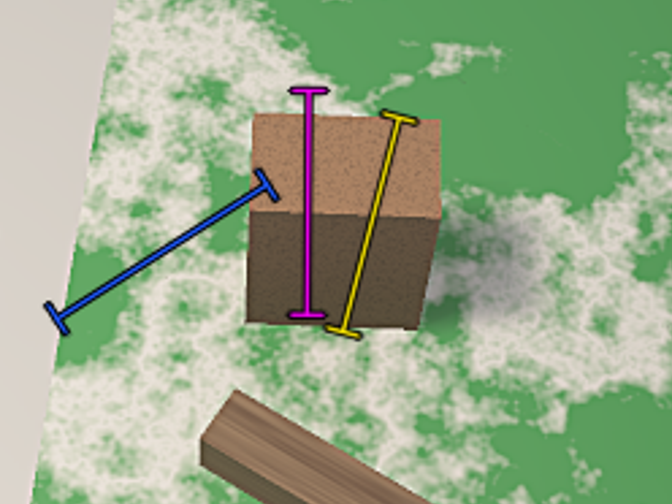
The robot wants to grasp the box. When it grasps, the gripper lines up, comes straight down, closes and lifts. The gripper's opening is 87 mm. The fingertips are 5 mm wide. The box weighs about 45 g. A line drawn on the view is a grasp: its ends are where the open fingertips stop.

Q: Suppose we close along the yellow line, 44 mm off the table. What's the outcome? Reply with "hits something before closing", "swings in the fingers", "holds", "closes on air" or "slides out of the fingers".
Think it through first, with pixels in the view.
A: Open fingertips: (342, 331) and (399, 117)
Way in: clear.
The fingers overlap it by 33 mm from their tips.
Width at the pads: 39 mm
Once gripped, the pads press on it about 10° from head-on.
Weight: about 45 g
Center of mass: (338, 225), 11 mm horizontally from the middle of where it's gripped
The pads can hold that.
Answer: holds
